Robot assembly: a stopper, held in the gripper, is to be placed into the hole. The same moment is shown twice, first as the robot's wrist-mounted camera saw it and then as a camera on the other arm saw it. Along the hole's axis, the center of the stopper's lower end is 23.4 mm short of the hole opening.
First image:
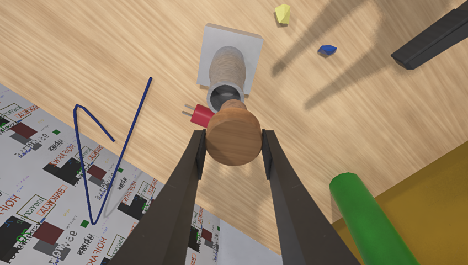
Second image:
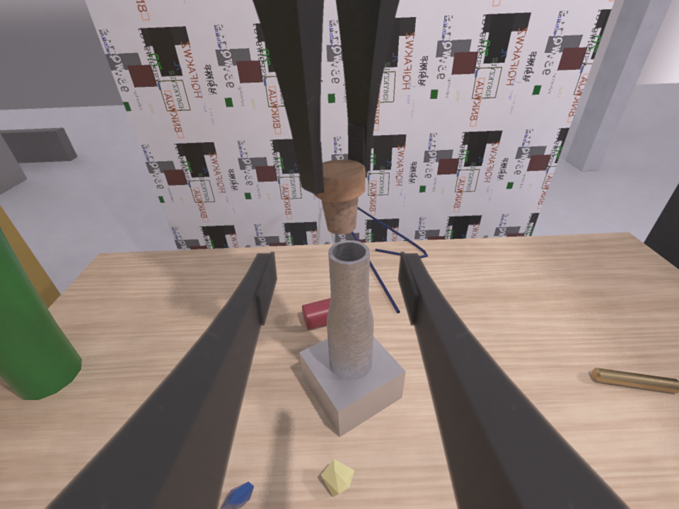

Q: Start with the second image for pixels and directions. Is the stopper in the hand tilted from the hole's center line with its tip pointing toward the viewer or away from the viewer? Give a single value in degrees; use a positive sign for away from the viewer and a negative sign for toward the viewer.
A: -1
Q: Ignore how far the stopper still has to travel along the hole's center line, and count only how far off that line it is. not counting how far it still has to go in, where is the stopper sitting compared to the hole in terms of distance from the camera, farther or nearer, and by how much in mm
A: nearer, 4.5 mm
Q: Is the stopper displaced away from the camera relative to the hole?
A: No
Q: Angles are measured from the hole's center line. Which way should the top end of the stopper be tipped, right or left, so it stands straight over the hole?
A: It should be tipped right.
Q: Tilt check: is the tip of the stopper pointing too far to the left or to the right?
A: right
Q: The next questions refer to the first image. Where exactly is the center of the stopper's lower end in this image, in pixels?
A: [233, 111]
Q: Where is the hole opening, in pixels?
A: [225, 99]
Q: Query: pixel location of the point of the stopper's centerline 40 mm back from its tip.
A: [234, 143]
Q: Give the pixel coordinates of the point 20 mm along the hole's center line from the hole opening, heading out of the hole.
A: [224, 109]
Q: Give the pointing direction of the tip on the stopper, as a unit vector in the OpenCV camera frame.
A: [-0.01, -0.52, 0.85]
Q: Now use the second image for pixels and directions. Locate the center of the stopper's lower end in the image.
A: [341, 227]
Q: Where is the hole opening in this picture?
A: [349, 251]
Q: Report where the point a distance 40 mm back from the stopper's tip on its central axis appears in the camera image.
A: [337, 169]
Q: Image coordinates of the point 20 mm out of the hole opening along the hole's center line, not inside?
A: [348, 227]
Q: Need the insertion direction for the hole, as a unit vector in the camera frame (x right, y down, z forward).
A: [0.03, 0.81, 0.59]
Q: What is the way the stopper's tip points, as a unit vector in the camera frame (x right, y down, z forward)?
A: [0.06, 0.82, 0.57]
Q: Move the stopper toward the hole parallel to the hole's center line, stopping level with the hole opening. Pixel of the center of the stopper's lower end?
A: [342, 255]
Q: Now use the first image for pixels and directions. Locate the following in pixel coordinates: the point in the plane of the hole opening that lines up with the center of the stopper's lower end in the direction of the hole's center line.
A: [233, 99]
